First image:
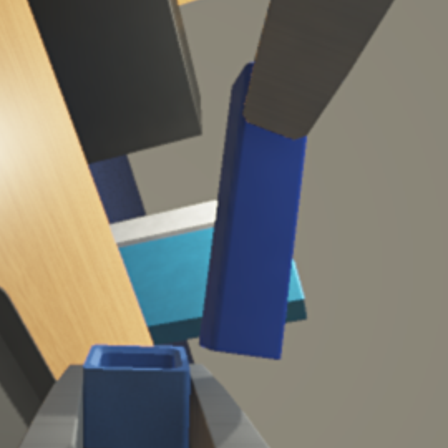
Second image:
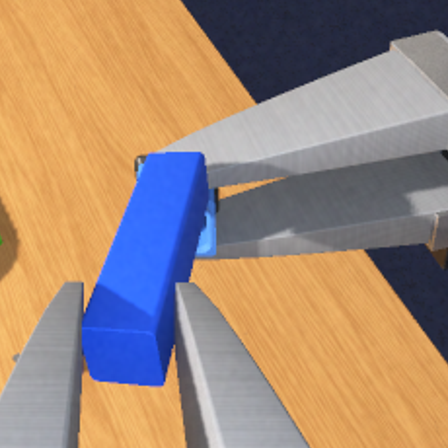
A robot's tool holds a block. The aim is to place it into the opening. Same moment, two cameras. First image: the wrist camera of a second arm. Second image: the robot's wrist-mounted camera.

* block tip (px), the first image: [237, 352]
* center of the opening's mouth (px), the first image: [137, 356]
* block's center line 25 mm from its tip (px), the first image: [249, 254]
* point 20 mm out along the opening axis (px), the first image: [138, 279]
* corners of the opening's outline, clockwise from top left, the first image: [102, 346], [173, 348], [177, 367], [95, 365]
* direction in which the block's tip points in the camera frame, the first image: [-0.14, 0.99, -0.06]
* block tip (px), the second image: [178, 176]
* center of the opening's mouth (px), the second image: [176, 230]
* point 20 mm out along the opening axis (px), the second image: [174, 276]
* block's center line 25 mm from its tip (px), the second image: [162, 227]
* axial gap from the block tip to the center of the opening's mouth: 2 mm
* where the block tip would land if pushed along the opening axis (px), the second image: [178, 171]
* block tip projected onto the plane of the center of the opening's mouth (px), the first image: [237, 361]

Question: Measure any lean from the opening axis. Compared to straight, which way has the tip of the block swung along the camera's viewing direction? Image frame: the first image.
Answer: Toward the camera

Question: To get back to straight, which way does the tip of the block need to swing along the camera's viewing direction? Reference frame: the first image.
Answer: Away from the camera

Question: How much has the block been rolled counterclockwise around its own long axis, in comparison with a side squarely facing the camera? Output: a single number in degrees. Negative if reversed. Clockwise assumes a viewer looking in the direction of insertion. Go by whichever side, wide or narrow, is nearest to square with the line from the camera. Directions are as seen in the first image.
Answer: 14.7

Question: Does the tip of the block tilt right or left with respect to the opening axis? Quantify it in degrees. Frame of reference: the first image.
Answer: left, 5.9°

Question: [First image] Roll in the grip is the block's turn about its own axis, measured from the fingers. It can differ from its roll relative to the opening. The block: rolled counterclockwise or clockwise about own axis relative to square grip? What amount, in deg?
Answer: counterclockwise, 11.0°

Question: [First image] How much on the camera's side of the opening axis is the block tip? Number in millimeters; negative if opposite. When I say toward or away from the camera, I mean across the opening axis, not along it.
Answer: 0

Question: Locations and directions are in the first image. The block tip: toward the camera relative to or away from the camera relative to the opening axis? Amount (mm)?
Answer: 0 mm

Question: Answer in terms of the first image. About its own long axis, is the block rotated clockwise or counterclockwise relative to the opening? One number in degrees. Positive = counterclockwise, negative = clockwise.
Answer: 4.6
